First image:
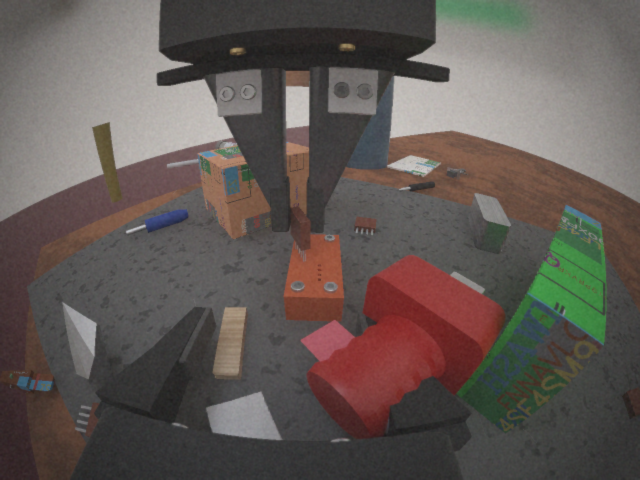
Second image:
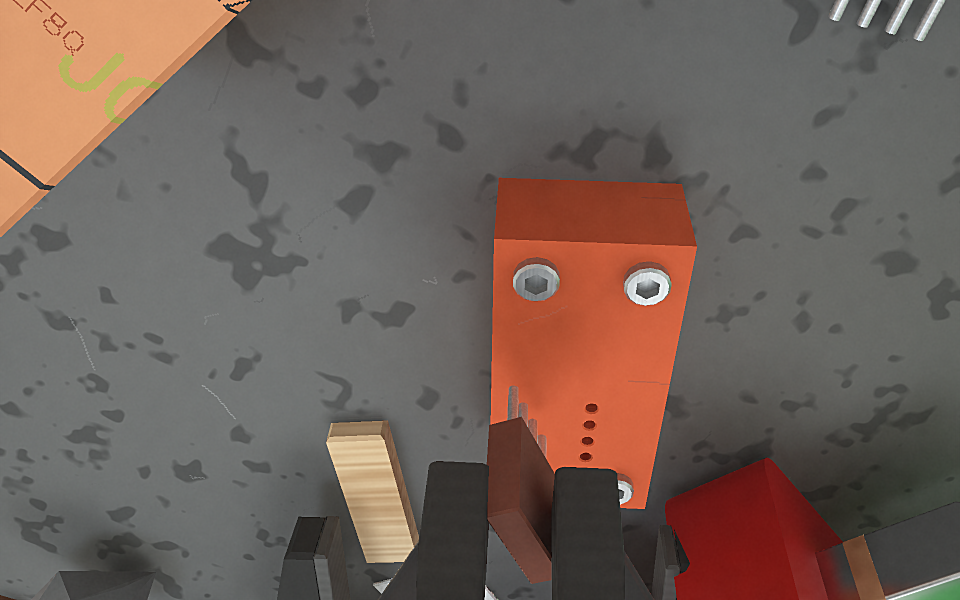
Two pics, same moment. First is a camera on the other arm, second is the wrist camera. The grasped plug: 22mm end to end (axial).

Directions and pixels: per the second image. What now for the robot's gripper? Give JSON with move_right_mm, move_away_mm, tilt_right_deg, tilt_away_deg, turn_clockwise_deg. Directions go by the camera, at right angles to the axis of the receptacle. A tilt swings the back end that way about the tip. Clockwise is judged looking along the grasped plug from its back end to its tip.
{"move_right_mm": 8.6, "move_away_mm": 8.5, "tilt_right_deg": 0, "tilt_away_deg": -1, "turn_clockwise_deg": 24}

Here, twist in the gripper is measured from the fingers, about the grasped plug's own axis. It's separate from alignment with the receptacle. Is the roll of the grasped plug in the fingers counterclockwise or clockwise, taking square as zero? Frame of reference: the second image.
Counterclockwise
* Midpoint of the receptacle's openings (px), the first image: (319, 272)
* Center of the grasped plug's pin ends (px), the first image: (300, 254)
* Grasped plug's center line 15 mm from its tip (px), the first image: (299, 227)
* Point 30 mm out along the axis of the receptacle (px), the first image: (320, 213)
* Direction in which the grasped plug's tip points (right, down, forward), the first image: [-0.02, 0.84, 0.54]
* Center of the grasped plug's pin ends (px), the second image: (527, 413)
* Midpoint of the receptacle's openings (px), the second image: (588, 433)
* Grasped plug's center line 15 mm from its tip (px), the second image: (526, 501)
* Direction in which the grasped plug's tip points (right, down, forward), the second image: [0.05, -0.65, 0.76]
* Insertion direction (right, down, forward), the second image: [0.05, -0.63, 0.78]
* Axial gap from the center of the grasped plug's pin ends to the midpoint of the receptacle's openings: 4.1 mm
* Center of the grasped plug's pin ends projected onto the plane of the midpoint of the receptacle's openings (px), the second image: (528, 393)
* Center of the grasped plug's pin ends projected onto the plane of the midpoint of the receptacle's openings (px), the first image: (300, 261)
